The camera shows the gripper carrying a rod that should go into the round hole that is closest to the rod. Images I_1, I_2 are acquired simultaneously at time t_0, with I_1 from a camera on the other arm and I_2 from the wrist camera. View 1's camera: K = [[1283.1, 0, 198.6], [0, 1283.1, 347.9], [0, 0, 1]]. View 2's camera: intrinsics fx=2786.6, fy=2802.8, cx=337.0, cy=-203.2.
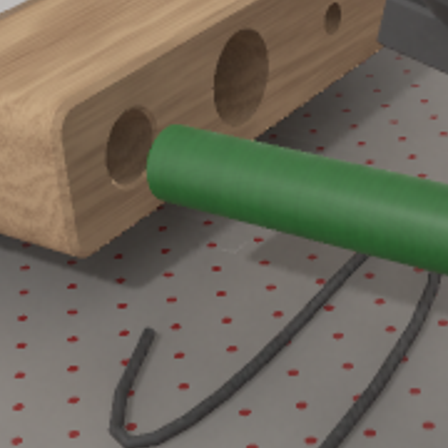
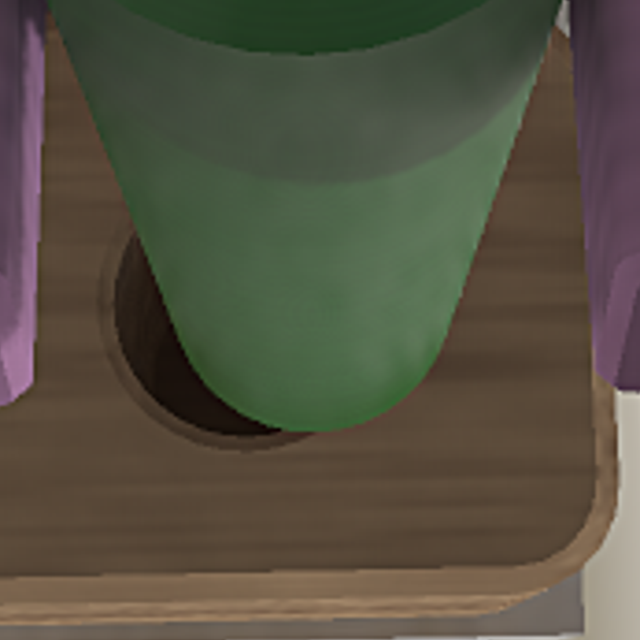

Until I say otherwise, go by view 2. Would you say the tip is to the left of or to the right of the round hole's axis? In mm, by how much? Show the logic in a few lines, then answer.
Tip at (312, 289), round hole at (245, 298)
Gap along the axis ≈ 11.4 mm
Pushed straight in, it lands at (312, 317)
Its miss has a component of 67.0 px to the right
Scale that way ≈ 17.68 px/mm
Offset = 67.0 / 17.68 = 3.8 mm
=> 3.8 mm right

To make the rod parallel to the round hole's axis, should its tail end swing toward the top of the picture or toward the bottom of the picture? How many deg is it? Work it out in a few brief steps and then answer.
Tip at (312, 289)
50 mm back along its center line: (308, 93)
If it were straight, that would be at (308, 93)
The difference has a component of 0.0 px toward the bottom of the picture
At about 27.85 px/mm, that's 0.0 / 27.85 = 0.0 mm
Its tail end leans asin(0.0 / 50) = 0° that way
=> 0°

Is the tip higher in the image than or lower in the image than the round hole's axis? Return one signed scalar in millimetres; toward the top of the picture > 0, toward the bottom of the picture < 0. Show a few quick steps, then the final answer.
Tip at (312, 289), round hole at (245, 298)
Gap along the axis ≈ 11.4 mm
Pushed straight in, it lands at (312, 317)
Its miss has a component of 19.3 px toward the bottom of the picture
Scale that way ≈ 17.92 px/mm
Offset = 19.3 / 17.92 = 1.1 mm
=> -1.1
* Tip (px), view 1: (166, 161)
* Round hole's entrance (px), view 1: (133, 148)
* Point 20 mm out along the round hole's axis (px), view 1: (215, 168)
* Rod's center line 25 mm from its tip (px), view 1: (276, 188)
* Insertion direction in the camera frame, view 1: [-0.81, -0.27, 0.52]
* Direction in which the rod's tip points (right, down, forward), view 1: [-0.81, -0.27, 0.52]
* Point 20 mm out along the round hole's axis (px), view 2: (235, 243)
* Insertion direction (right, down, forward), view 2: [-0.01, 0.31, 0.95]
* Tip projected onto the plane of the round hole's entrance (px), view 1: (120, 150)

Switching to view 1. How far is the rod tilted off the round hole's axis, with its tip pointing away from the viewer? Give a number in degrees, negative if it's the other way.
0

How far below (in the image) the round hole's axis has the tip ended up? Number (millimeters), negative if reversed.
1.0
